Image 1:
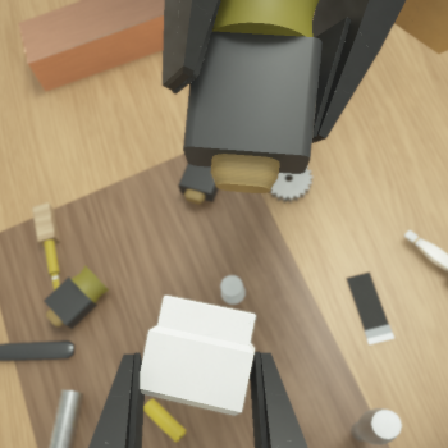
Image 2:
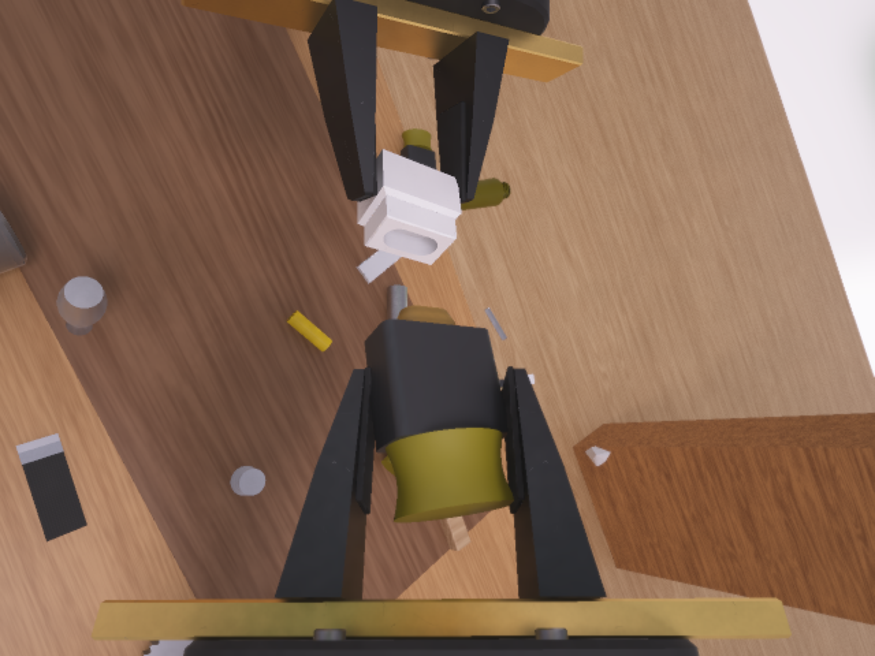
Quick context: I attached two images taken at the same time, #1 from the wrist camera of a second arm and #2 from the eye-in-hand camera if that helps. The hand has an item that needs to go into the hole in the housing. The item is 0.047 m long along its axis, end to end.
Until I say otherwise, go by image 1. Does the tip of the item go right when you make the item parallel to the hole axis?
No

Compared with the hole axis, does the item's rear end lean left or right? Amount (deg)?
Left, 6°

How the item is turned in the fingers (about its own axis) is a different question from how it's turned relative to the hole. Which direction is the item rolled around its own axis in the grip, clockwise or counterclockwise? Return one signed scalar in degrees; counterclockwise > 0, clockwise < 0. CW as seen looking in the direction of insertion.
-29

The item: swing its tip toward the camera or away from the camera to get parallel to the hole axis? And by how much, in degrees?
Away, 1°

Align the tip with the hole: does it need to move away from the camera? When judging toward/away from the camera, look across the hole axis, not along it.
Yes

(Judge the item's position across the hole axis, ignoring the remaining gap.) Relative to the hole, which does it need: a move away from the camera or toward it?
away

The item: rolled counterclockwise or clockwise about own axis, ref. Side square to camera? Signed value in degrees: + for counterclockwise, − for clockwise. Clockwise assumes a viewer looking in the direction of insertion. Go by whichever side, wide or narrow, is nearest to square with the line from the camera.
-1

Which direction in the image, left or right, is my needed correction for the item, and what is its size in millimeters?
Left, 1.4 mm
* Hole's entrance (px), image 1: (212, 305)
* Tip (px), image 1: (242, 188)
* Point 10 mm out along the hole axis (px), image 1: (220, 265)
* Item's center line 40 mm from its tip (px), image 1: (260, 18)
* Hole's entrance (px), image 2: (410, 242)
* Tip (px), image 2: (423, 313)
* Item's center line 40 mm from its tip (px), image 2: (451, 479)
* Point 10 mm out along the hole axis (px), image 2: (412, 271)
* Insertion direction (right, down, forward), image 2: [-0.07, -0.88, 0.48]
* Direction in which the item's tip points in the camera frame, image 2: [-0.16, -0.89, 0.42]
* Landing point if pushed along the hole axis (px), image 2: (417, 223)
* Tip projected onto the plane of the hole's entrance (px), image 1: (218, 306)

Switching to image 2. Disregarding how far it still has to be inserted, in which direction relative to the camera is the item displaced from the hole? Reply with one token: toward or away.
toward
